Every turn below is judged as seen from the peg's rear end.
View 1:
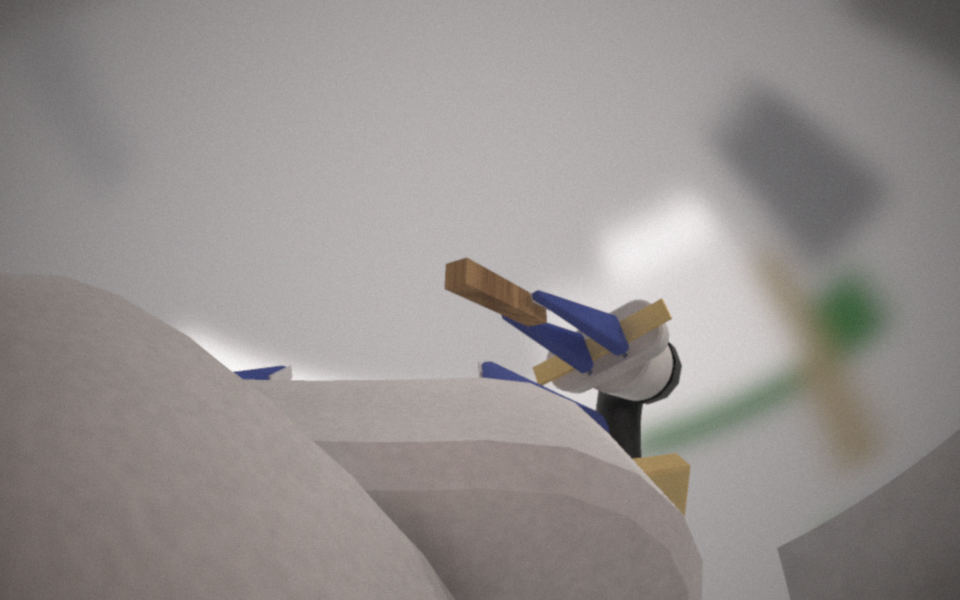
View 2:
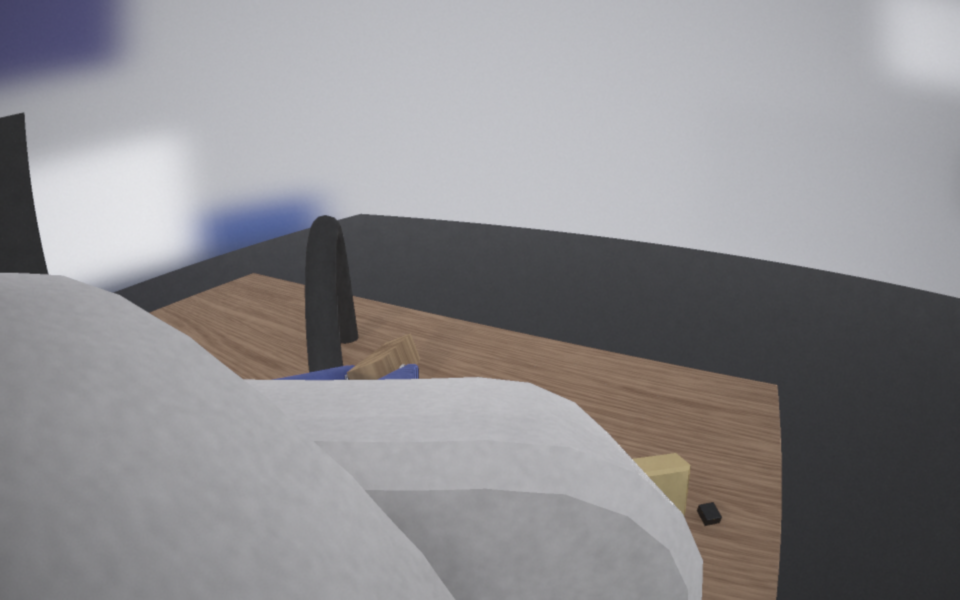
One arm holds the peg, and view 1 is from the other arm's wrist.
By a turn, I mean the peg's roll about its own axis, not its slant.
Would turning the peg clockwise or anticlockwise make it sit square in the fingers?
Clockwise
